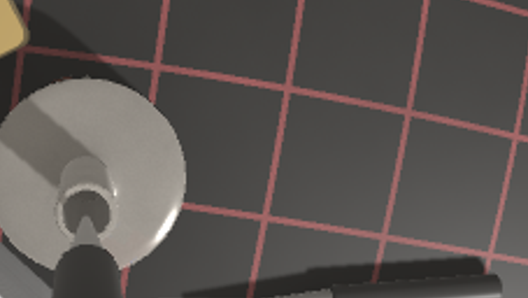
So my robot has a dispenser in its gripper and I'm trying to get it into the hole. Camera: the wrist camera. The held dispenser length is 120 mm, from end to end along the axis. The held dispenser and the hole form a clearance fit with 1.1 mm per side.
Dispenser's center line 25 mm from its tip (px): (86, 243)
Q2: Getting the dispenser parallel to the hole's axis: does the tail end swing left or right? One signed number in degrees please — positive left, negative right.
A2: +0.2
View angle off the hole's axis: 11.5 deg
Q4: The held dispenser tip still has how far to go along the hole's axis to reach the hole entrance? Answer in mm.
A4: Hard to tell when looking along the axis: probably 0 to 19 mm. A side view would settle it.
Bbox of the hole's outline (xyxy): [62, 190, 110, 237]
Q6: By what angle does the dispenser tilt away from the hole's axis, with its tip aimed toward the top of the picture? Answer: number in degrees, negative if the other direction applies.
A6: 0.0
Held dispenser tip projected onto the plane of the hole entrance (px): (85, 218)
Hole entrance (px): (86, 213)
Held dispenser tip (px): (85, 219)
